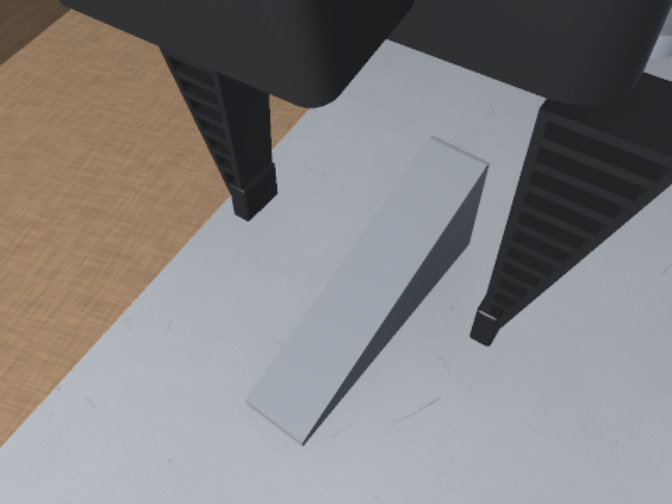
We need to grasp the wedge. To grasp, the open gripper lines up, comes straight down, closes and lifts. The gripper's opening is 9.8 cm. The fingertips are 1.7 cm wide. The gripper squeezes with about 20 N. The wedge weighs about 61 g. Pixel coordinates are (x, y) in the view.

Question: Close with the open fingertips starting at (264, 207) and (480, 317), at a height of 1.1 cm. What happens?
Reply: It's held firmly, and lifts cleanly.
